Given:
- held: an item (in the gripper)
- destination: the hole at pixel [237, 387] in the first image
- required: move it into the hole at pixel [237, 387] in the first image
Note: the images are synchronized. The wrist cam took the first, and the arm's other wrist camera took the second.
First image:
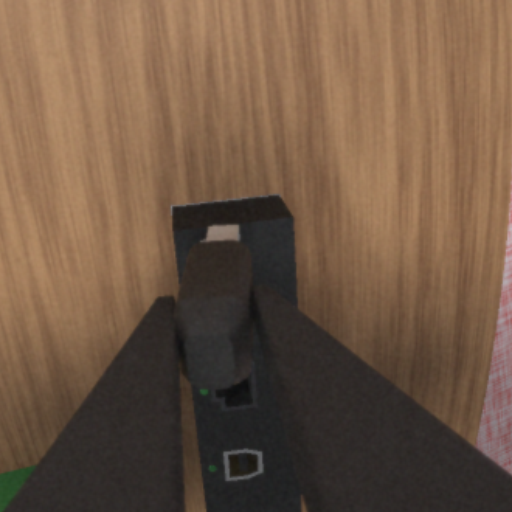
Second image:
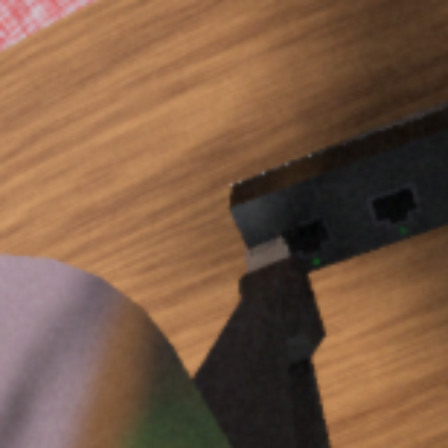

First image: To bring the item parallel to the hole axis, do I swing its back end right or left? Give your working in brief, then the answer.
Leading end at (225, 248)
30 mm back along its center line: (216, 318)
If it were straight, that would be at (240, 307)
The difference has a component of 26.2 px left
At about 5.49 px/mm, that's 26.2 / 5.49 = 4.8 mm
Its back end leans asin(4.8 / 30) = 9° that way, so its leading end points right
Answer: right
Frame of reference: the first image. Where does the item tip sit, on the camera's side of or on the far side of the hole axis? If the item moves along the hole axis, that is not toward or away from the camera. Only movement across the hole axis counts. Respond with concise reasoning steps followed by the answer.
The first image: leading end at (225, 248), hole at (237, 387)
The second image: leading end at (267, 252), hole at (394, 204)
Let g be the gap along the axis, d the offset away from the first image's camera, and s the offset to the right in the first image
s ≈ 4.1 mm
In the first image it looks -31.1 mm out along the axis: 0.57 g + 0.82 d - 0.02 s = -31.1
In the second image it looks -38.5 mm across the axis (right is positive): 1.0 d - 0.01 s = -38.5
Solving: g = 0.9 mm, d = -38.5 mm
Answer: camera's side
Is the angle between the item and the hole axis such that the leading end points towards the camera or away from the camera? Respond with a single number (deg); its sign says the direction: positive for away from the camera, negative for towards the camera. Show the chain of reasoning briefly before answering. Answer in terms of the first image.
Leading end at (225, 248)
30 mm back along its center line: (216, 318)
If it were straight, that would be at (240, 307)
The difference has a component of 6.7 px away from the camera
At about 4.81 px/mm, that's 6.7 / 4.81 = 1.4 mm
Its back end leans asin(1.4 / 30) = 3° that way, so its leading end points towards the camera
Answer: -3
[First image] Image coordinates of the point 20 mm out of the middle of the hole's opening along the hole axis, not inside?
(246, 434)
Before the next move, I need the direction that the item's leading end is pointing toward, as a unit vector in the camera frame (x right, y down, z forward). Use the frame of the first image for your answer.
[0.13, -0.30, 0.94]
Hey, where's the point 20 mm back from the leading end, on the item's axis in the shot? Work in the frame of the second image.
(276, 292)
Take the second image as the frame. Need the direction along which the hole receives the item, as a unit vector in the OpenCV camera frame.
[-0.02, -0.50, 0.87]
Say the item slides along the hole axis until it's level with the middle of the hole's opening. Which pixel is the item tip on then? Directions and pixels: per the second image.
(267, 250)
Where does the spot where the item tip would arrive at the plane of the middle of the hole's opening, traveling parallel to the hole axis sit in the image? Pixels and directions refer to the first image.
(225, 246)
